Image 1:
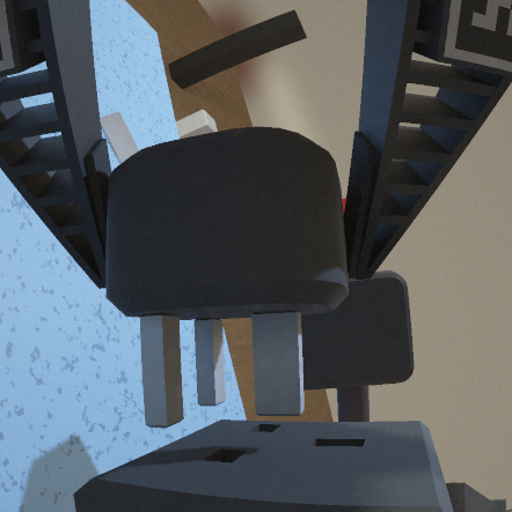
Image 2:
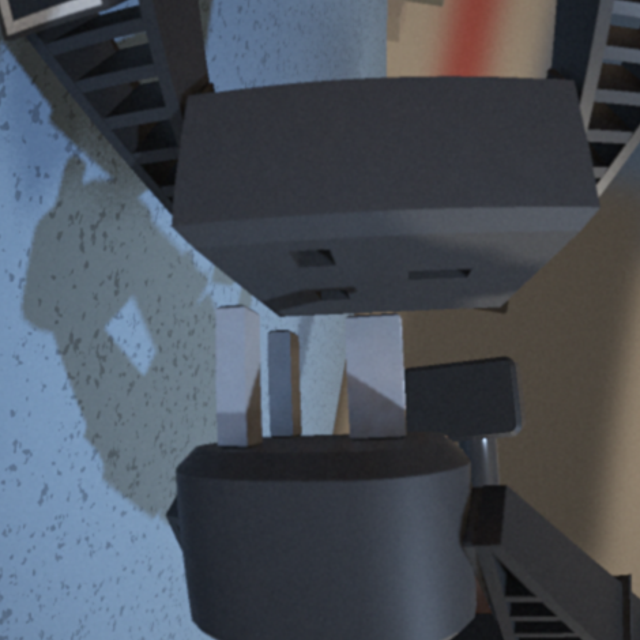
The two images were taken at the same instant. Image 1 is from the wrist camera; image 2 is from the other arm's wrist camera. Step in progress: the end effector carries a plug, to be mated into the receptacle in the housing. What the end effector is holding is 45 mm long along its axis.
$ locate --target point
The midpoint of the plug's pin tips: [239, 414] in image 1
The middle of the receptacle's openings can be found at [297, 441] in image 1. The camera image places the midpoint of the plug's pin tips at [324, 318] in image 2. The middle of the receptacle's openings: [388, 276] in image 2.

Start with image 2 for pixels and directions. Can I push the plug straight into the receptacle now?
No. Turn the plug 4 degrees clockwise, as seen from its tail end. Move the plug 10 mm right and 3 mm to the near side. Then guide it straight in.

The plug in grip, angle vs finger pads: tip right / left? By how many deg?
0 degrees

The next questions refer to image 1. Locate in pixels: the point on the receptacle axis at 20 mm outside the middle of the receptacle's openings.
[294, 331]

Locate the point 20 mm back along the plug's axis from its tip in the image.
[235, 304]

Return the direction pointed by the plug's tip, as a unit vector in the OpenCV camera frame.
[0.04, 1.00, -0.01]

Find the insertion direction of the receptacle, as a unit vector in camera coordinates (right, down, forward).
[0.04, 1.00, -0.01]

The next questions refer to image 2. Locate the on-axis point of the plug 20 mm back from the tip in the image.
[329, 452]

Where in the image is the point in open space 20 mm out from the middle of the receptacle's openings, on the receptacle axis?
[395, 413]

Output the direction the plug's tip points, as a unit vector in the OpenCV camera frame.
[-0.05, -0.98, 0.18]

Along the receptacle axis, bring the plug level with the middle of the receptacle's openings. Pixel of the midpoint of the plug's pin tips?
[323, 283]

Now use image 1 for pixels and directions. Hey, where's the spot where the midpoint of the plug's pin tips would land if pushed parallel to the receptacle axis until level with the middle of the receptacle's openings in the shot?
[241, 442]
